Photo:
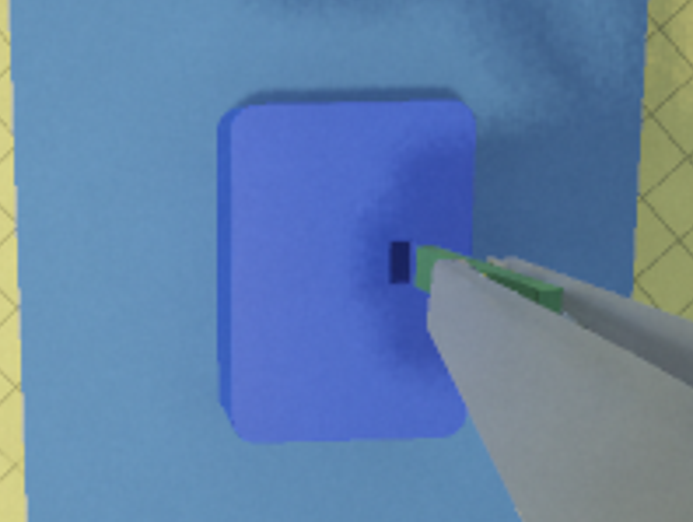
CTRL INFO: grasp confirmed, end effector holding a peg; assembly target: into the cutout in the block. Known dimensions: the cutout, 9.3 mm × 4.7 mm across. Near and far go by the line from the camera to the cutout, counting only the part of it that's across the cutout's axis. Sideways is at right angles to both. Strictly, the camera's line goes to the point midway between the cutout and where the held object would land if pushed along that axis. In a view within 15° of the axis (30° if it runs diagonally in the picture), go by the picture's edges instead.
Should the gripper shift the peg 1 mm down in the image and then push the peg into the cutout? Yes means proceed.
Yes. It's already straight, so go ahead.
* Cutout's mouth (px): (401, 262)
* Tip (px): (424, 266)
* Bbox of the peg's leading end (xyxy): [414, 245, 435, 286]
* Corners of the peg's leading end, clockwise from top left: (416, 246), (435, 245), (433, 286), (414, 286)
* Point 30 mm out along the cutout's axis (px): (459, 285)
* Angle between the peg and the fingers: 12°
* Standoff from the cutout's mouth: 12 mm
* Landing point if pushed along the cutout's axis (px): (404, 258)
